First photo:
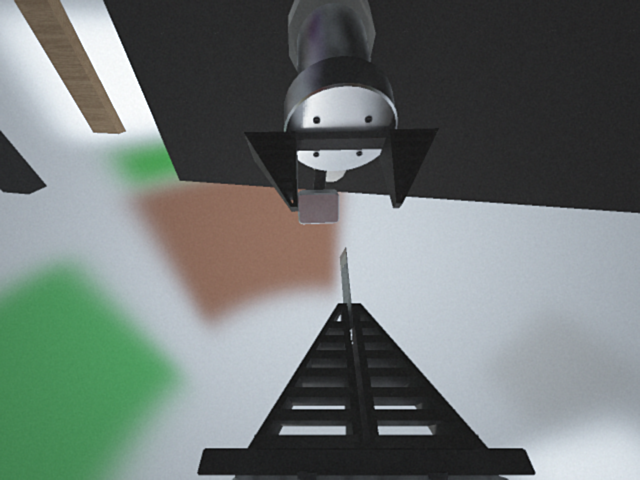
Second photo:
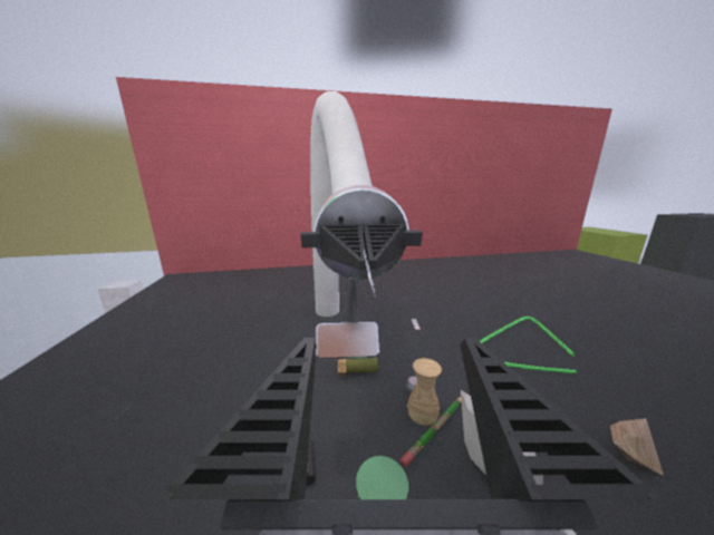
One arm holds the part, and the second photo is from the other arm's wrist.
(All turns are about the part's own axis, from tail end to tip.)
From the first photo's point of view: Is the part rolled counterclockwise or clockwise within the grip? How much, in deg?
Clockwise, 17 degrees
